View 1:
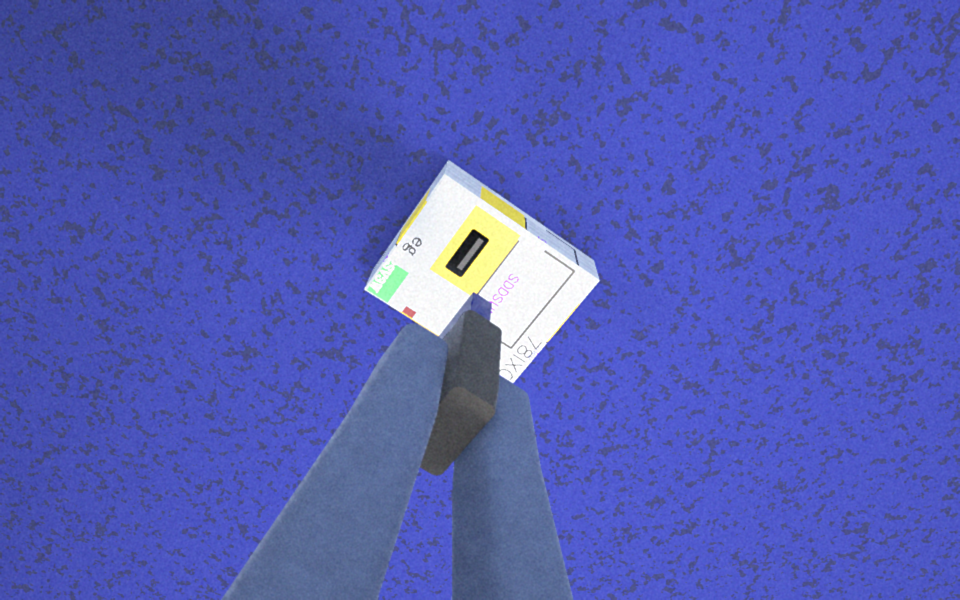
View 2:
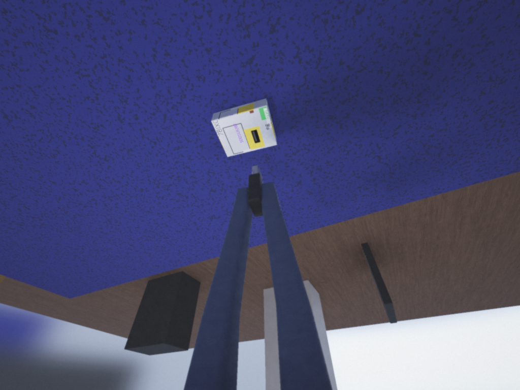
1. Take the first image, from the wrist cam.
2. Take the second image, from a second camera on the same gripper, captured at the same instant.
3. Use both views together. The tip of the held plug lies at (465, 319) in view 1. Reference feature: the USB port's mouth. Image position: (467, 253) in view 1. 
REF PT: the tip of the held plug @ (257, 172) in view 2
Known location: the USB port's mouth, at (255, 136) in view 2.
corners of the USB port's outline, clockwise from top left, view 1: (472, 227), (490, 239), (461, 278), (443, 267)
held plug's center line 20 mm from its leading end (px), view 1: (456, 375)
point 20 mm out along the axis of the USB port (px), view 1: (462, 285)
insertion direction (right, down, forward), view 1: [0.04, -0.42, 0.91]
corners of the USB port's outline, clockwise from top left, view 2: (250, 130), (256, 129), (260, 142), (254, 143)
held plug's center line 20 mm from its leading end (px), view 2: (257, 190)
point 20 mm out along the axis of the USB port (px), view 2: (255, 149)
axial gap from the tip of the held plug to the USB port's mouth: 44 mm
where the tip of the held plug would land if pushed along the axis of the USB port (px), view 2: (257, 140)
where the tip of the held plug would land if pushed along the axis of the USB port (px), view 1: (475, 241)

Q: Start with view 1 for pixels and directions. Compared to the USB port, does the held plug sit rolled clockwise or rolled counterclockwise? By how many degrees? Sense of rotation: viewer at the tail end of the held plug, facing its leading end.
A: 0°

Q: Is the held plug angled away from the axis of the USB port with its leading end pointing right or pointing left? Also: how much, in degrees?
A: 1° right

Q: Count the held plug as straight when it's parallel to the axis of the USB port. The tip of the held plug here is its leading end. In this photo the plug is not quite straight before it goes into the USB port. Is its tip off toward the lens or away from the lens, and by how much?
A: Toward the lens, 2°

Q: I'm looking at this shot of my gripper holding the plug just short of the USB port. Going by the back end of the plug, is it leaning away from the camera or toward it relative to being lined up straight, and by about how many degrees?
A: Away from the camera, 2°

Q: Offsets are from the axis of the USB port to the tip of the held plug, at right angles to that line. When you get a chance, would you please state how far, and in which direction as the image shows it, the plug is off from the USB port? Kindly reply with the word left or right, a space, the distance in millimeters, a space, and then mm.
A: right 2 mm

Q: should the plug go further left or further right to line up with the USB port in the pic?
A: further left

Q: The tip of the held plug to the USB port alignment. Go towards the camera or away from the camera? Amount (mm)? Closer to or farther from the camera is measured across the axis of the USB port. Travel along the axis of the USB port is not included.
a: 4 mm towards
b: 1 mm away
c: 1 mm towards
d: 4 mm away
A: d

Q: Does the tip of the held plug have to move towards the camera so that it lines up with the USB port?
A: no

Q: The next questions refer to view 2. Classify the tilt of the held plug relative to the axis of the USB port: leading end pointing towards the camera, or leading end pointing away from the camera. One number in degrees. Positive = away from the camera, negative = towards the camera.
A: 2

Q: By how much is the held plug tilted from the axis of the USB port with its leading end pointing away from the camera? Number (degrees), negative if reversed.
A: 2
